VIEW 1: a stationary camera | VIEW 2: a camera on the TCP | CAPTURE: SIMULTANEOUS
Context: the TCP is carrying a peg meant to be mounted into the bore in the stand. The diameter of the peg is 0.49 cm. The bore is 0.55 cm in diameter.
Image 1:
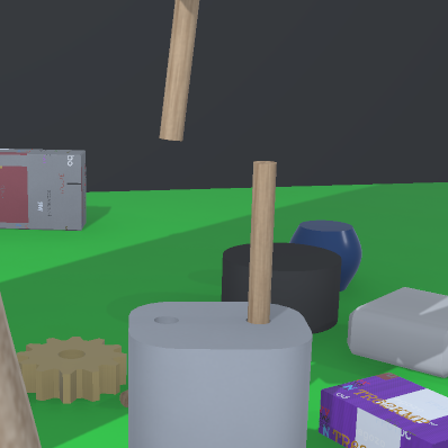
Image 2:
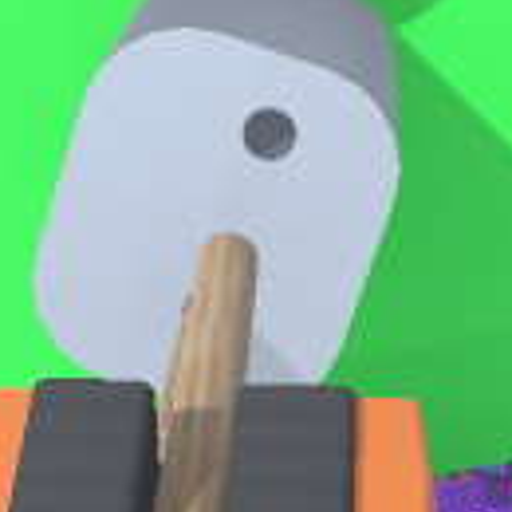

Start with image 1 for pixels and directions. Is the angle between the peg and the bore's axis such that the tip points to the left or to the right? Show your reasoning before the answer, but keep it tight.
Tip at [170, 139]
20 mm back along its center line: [182, 41]
If it were straight, that would be at [172, 40]
The difference has a component of 10.1 px to the right
At about 4.92 px/mm, that's 10.1 / 4.92 = 2.1 mm
Its rear end leans asin(2.1 / 20) = 6° that way, so its tip points to the left
Final answer: Left

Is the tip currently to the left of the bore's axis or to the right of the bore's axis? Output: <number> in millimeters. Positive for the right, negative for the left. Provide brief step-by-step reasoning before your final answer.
Tip at [170, 139], bore at [166, 320]
Gap along the axis ≈ 39.9 mm
Pushed straight in, it lands at [168, 321]
Its miss has a component of 1.7 px to the right
Scale that way ≈ 4.56 px/mm
Offset = 1.7 / 4.56 = 0.4 mm
Final answer: 0.4

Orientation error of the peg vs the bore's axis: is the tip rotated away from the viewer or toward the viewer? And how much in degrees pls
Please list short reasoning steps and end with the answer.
If it were straight, the peg would be seen about 83° from end-on
It's seen about 86° from end-on
Its rear end leans 86 - 83 = 3° away from the viewer, so its tip points toward the viewer
Final answer: Toward, 3°

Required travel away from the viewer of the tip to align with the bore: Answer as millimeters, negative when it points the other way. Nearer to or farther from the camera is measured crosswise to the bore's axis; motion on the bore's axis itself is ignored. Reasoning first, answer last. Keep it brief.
Image 1: tip at [170, 139], bore at [166, 320]
Image 2: tip at [228, 260], bore at [269, 134]
Let g be the gap along the axis, d the offset away from image 1's camera, and s the offset to the right in image 1
s ≈ 0.4 mm
In image 1 it looks 37.6 mm out along the axis: 0.95 g + 0.31 d = 37.6
In image 2 it looks -1.1 mm across the axis (right is positive): 0.99 d - 0.14 s = -1.1
Solving: g = 39.9 mm, d = -1.1 mm
Final answer: 1.1
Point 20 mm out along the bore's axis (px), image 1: [167, 231]
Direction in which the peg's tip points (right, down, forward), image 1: [-0.12, 0.97, 0.21]
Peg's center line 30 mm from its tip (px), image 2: [201, 452]
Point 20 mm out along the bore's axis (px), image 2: [257, 190]
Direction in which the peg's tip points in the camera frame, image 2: [-0.02, -0.40, 0.92]
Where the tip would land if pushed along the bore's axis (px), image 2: [259, 134]

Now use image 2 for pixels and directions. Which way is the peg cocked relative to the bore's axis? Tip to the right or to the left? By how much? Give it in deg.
Left, 2°

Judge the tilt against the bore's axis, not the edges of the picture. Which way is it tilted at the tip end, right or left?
left

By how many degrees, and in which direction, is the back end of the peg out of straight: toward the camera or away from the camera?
6°, away from the camera

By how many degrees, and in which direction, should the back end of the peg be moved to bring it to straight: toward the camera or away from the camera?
6°, toward the camera
